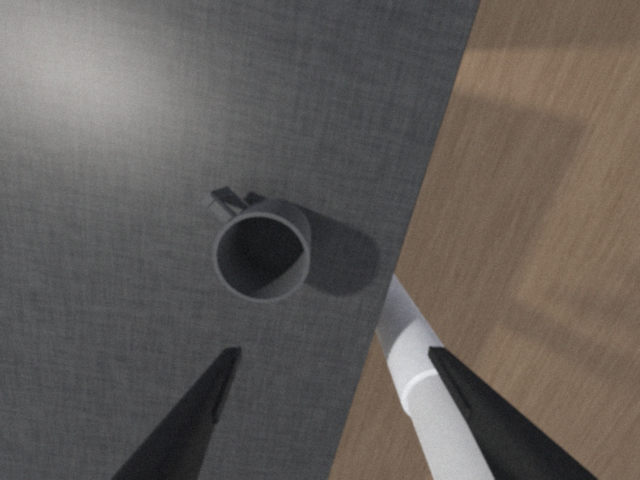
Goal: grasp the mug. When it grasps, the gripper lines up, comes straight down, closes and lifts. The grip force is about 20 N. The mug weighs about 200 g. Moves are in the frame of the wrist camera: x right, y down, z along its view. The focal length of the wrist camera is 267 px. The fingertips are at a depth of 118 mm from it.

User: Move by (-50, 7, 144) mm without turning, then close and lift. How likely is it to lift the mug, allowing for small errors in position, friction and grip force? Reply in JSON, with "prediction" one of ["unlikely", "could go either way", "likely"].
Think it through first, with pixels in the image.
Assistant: Open fingertips: (234, 297) and (318, 297)
Their height above the table: 52 mm
Way in: clear.
Between the pads: nothing. They close 7 mm to the side of it.
Answer: {"prediction": "unlikely"}

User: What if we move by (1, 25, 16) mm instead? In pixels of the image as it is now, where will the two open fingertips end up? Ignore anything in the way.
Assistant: (254, 387) and (417, 386)

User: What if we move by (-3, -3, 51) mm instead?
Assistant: (260, 313) and (390, 313)

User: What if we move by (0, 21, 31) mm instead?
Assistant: (258, 366) and (405, 365)

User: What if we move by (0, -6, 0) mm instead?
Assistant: (242, 336) and (428, 335)
